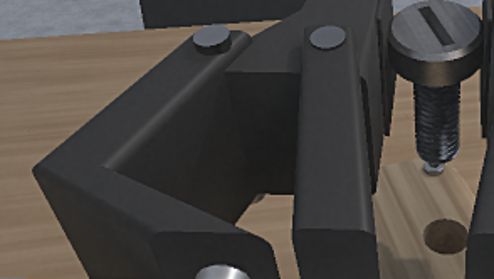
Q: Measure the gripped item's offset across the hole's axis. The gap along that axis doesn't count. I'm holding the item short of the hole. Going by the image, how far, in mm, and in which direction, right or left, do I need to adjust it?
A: 3 mm, right

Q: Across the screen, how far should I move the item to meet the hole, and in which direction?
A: 3 mm to the right

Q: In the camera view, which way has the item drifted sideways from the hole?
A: To the left

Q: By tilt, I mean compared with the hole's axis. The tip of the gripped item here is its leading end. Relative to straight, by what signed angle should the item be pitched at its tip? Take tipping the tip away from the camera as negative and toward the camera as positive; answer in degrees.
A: +9°

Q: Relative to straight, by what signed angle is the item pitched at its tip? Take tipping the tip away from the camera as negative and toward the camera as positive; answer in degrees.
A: -9°

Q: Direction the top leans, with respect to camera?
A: Toward the camera.

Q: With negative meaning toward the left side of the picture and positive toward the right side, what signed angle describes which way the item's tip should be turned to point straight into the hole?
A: -3°

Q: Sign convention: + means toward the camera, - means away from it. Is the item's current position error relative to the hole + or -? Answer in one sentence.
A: The error is -.
